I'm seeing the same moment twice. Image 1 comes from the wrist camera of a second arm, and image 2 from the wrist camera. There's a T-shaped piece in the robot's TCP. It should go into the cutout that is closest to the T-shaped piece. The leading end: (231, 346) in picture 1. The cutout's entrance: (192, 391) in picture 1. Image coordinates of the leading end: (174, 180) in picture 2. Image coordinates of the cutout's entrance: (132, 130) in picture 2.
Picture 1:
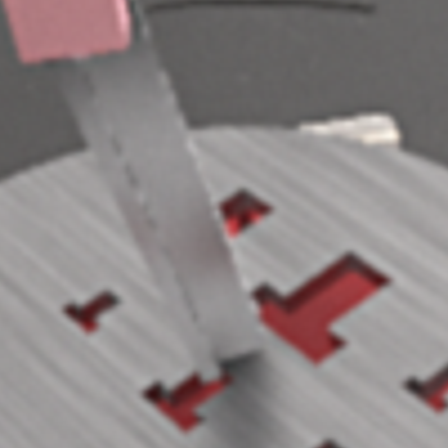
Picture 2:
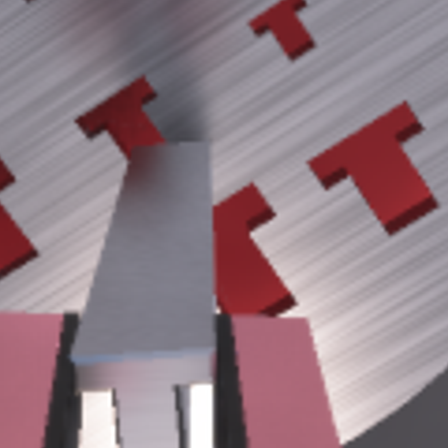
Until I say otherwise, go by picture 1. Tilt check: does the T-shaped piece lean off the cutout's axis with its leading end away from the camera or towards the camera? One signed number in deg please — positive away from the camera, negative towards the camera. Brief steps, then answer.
If it were straight, the T-shaped piece would be seen about 47° from end-on
It's seen about 45° from end-on
Its back end leans 47 - 45 = 2° towards the camera, so its leading end points away from the camera
Answer: 2
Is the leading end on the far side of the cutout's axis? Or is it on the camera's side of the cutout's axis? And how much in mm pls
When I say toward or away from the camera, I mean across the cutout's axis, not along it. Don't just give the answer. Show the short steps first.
Picture 1: leading end at (231, 346), cutout at (192, 391)
Picture 2: leading end at (174, 180), cutout at (132, 130)
Let g be the gap along the axis, d the offset away from picture 1's camera, and s the offset to the right in picture 1
s ≈ 10.9 mm
In picture 1 it looks 7.0 mm out along the axis: 0.71 g + 0.7 d - 0.02 s = 7.0
In picture 2 it looks 9.3 mm across the axis (right is positive): 0.99 d + 0.17 s = 9.3
Solving: g = 2.7 mm, d = 7.5 mm
Answer: 7.5 mm to the far side
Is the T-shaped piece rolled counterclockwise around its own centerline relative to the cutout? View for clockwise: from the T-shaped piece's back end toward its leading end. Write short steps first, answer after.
Across its leading end, its midline runs from (200, 357) to (263, 335)
Matched to the cutout, that would run from (207, 367) to (256, 325)
So it's rolled about 29° clockwise
Answer: no
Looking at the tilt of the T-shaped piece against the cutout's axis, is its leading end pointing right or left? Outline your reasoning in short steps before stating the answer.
Leading end at (231, 346)
50 mm back along its center line: (153, 166)
If it were straight, that would be at (183, 150)
The difference has a component of 32.7 px left
At about 5.37 px/mm, that's 32.7 / 5.37 = 6.1 mm
Its back end leans asin(6.1 / 50) = 7° that way, so its leading end points right
Answer: right
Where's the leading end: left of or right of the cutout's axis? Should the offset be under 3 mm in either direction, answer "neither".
right
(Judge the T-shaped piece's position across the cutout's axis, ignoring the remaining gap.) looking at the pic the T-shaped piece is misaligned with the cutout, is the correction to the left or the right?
to the left
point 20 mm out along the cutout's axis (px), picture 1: (172, 323)
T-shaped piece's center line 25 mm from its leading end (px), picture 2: (170, 216)
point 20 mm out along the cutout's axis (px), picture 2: (130, 165)
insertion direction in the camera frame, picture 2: [0.00, -0.24, 0.97]
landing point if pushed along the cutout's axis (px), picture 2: (174, 175)
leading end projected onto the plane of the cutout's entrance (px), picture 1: (234, 355)
